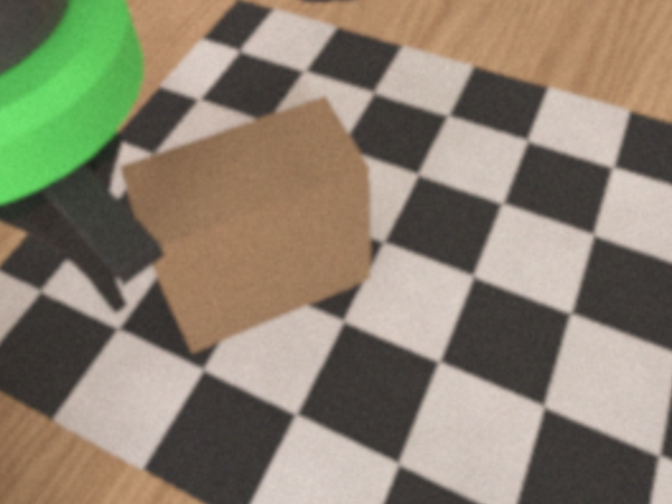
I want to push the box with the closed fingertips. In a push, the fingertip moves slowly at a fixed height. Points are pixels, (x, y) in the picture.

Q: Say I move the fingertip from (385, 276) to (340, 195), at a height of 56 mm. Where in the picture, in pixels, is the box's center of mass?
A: (257, 227)

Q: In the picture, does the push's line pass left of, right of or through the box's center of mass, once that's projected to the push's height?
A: Right of it

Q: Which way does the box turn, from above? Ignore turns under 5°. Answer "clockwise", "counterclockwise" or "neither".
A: counterclockwise
